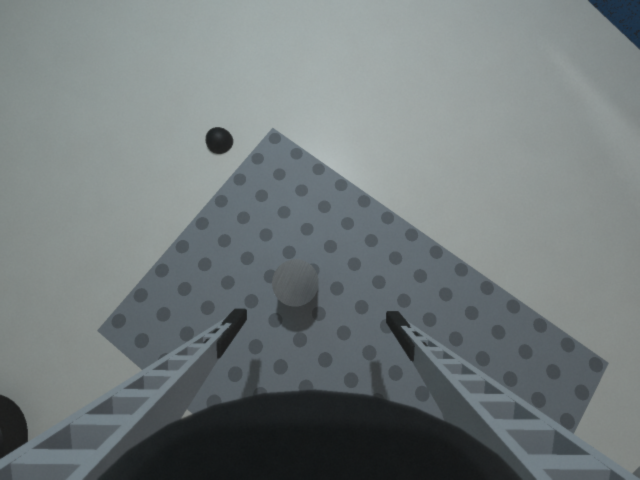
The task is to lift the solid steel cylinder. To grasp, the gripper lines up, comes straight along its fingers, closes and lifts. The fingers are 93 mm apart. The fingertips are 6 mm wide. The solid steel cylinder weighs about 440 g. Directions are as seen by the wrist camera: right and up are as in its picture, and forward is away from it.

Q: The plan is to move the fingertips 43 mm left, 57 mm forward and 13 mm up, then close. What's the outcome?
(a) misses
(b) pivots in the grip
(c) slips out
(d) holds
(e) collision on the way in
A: d

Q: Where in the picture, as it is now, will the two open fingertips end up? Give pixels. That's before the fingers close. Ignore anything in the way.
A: [218, 281] and [320, 282]

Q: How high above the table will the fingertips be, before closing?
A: 30 mm
